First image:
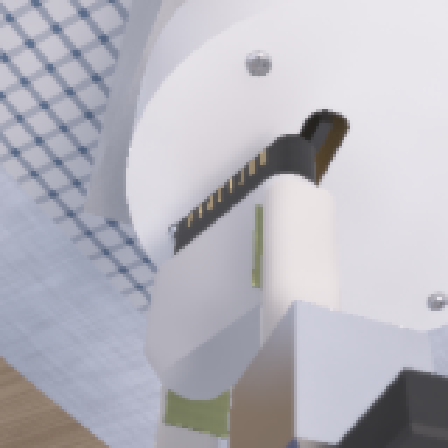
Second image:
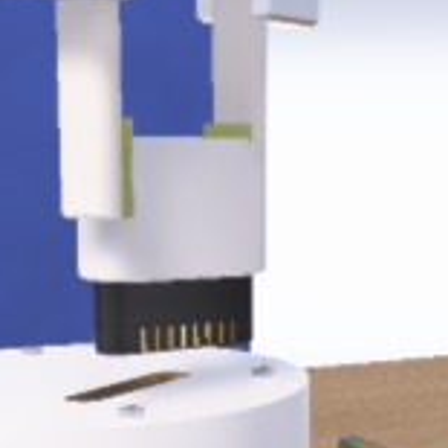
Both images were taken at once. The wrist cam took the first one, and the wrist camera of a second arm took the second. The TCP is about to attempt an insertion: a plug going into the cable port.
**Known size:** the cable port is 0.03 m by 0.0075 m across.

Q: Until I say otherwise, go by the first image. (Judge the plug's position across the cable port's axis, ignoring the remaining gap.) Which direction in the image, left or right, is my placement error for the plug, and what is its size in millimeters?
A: Left, 9.2 mm

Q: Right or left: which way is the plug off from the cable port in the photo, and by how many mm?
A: Left, 9.2 mm

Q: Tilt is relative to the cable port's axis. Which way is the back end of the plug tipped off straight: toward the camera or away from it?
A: The back end is tipped away from the camera.

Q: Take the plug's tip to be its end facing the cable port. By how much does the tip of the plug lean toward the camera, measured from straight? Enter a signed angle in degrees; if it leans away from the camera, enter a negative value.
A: 2°

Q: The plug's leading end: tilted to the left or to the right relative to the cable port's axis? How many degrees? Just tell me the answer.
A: 1° right

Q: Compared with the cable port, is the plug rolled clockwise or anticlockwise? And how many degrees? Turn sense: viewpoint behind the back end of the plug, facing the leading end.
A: 20° clockwise

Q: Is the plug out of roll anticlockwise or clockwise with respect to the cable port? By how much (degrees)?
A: 20° clockwise

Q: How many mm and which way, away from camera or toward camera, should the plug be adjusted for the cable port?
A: 3.4 mm away from the camera.

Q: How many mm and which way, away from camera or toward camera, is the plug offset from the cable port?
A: 3.4 mm toward the camera.

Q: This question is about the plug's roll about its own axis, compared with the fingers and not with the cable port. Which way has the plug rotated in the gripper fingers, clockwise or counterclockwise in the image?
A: Clockwise

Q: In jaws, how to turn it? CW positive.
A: -19°
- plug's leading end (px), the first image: (243, 191)
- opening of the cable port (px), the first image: (298, 178)
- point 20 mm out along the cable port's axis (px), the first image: (302, 260)
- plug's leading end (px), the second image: (176, 347)
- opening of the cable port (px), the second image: (129, 385)
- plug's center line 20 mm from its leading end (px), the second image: (175, 223)
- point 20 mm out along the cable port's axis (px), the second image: (123, 266)
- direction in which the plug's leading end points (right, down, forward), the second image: [-0.01, 0.98, 0.22]
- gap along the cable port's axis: 7.1 mm
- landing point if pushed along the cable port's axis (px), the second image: (178, 390)
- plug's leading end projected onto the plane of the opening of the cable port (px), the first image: (244, 164)

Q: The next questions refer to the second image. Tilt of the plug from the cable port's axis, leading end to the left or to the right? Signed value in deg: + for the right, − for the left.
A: -1

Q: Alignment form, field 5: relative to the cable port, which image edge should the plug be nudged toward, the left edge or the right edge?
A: Left edge

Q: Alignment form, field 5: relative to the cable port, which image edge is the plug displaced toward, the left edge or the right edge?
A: Right edge
